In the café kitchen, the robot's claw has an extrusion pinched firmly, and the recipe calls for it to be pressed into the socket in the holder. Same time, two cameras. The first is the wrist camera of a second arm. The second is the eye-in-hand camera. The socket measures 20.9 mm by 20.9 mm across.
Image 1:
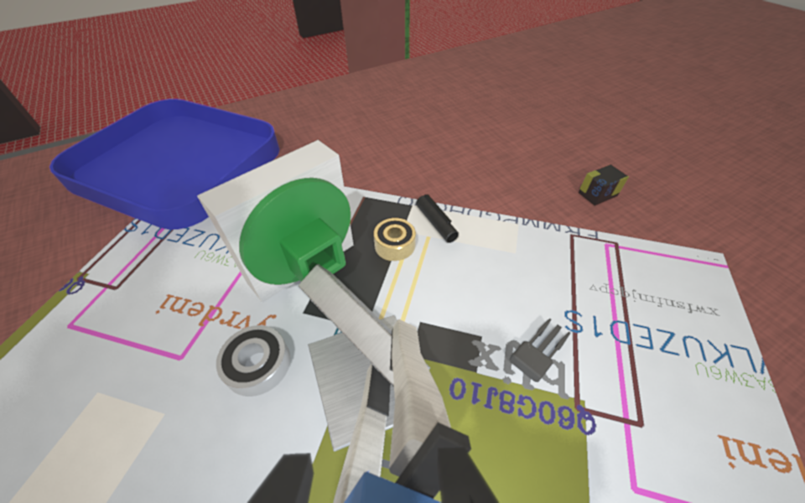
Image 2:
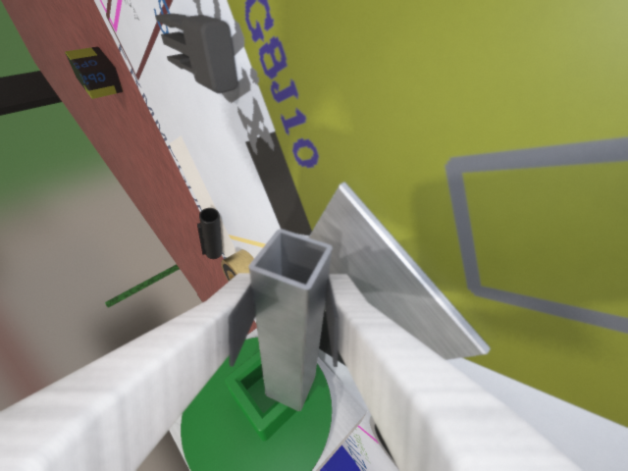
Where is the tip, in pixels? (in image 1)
(315, 279)

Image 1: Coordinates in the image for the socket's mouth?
(323, 263)

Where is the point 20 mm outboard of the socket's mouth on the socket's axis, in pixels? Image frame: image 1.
(341, 280)

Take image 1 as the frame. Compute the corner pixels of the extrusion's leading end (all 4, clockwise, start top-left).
(317, 263), (331, 272), (312, 293), (297, 286)

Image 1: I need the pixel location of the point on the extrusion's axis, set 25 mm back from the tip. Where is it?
(337, 302)

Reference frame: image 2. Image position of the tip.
(291, 384)

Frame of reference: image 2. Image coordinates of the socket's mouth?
(267, 381)

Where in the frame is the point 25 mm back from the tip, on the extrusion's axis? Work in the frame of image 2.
(291, 362)

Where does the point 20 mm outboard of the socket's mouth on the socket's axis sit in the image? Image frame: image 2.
(264, 366)

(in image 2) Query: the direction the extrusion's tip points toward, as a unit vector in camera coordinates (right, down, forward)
[-0.05, 0.74, 0.67]

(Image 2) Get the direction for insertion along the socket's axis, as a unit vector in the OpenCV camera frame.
[-0.04, 0.70, 0.72]

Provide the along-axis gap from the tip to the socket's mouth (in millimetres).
1.6

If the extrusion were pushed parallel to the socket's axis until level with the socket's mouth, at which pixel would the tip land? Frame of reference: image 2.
(291, 385)

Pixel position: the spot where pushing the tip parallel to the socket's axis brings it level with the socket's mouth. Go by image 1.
(313, 277)

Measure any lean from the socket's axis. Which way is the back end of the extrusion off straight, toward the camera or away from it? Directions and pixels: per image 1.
Away from the camera, by 3°.

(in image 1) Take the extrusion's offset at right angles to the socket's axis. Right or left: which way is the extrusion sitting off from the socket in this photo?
left

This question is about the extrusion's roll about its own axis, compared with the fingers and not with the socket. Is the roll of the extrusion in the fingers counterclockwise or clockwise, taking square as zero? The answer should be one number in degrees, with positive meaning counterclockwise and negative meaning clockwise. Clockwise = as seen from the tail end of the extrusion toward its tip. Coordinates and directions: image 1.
-23

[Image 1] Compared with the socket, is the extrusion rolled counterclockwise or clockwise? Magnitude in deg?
25° counterclockwise

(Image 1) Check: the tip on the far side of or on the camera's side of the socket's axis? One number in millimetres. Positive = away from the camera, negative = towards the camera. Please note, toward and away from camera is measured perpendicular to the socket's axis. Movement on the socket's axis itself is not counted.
4.5

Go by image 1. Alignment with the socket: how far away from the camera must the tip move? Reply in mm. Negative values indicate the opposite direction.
-4.5

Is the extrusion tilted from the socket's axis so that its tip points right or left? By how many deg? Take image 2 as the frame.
2° left

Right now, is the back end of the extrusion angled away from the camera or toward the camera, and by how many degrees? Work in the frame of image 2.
Away from the camera, 3 degrees

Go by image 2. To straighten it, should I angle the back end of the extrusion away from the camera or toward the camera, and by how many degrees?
Toward the camera, 3 degrees
